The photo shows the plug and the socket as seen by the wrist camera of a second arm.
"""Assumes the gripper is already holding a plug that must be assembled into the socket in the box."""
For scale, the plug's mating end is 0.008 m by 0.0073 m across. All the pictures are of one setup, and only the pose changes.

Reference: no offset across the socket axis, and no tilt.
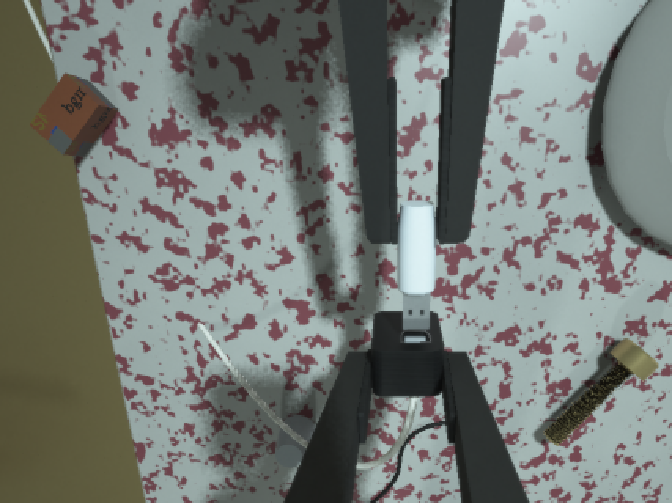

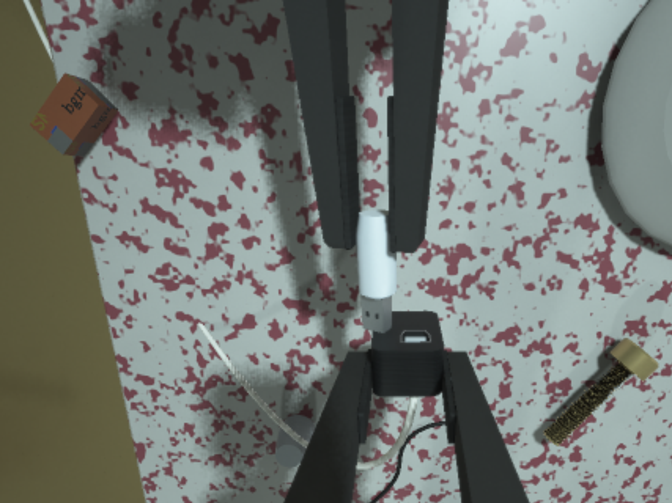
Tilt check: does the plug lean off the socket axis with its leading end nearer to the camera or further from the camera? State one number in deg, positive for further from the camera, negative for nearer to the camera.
0

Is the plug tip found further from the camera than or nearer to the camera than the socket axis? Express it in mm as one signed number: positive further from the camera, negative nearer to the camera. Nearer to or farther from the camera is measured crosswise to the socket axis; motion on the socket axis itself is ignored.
+6
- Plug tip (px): [379, 327]
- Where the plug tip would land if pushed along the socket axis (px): [379, 327]

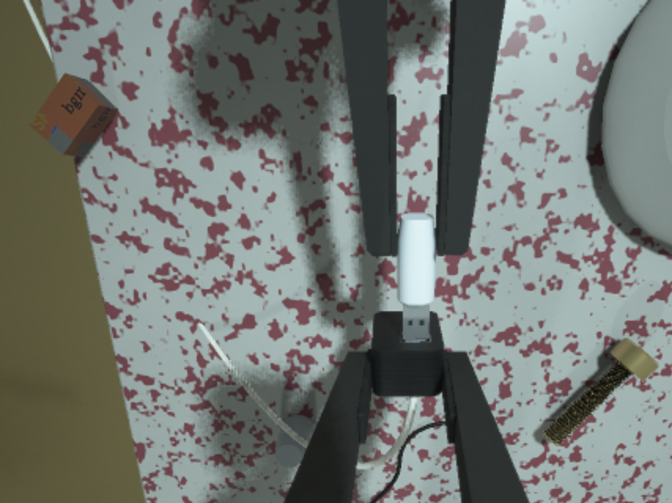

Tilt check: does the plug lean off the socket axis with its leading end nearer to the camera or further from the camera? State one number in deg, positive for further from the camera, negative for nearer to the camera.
0

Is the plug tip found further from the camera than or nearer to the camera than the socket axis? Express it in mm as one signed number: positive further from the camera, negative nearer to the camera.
0
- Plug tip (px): [415, 334]
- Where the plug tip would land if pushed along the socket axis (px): [415, 336]

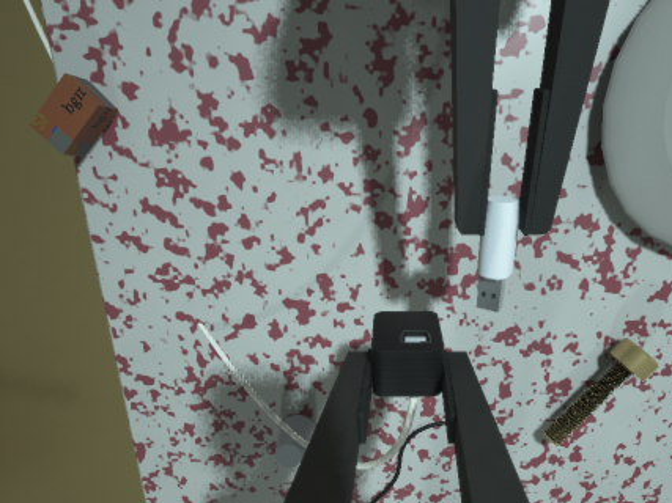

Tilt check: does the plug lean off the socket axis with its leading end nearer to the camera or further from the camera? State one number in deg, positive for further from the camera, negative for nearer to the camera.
+3

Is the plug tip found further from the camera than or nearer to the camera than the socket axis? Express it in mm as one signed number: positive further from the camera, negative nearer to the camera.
+23
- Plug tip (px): [490, 306]
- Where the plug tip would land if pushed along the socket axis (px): [490, 311]

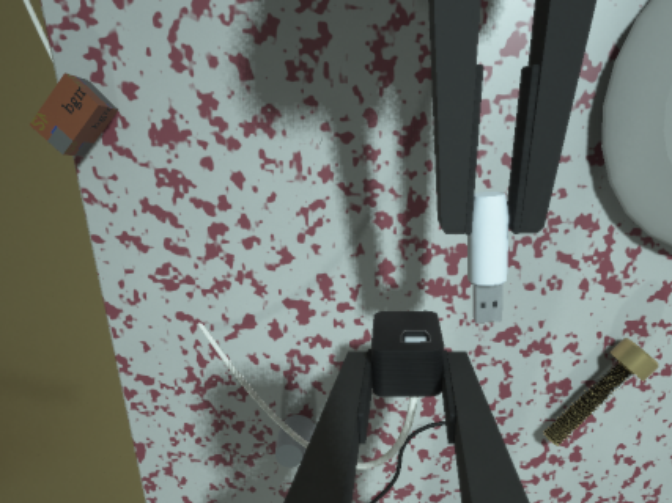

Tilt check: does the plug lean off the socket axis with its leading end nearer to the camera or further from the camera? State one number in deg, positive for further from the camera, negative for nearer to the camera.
-2
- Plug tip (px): [486, 318]
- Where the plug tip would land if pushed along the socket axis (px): [484, 336]
